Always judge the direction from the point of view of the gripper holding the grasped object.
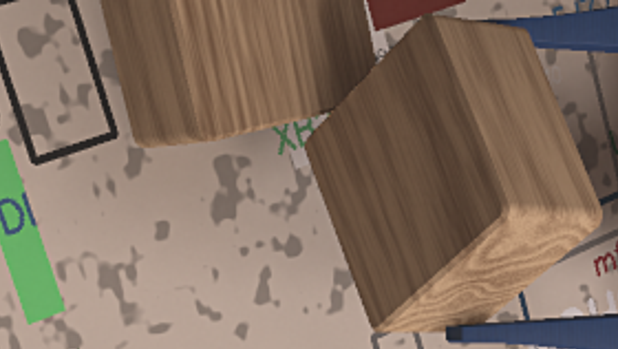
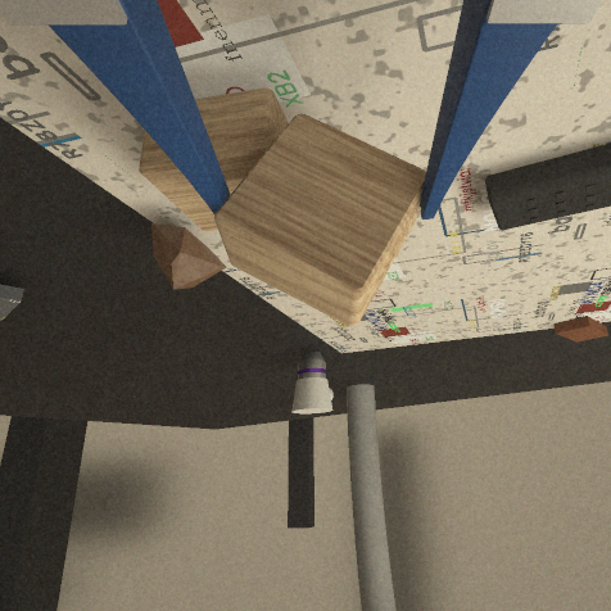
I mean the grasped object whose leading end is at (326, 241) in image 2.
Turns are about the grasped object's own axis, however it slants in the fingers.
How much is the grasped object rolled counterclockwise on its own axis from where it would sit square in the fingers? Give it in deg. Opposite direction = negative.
-31
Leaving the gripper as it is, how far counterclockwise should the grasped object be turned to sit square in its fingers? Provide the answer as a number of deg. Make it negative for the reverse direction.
31
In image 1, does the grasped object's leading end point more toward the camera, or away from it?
toward
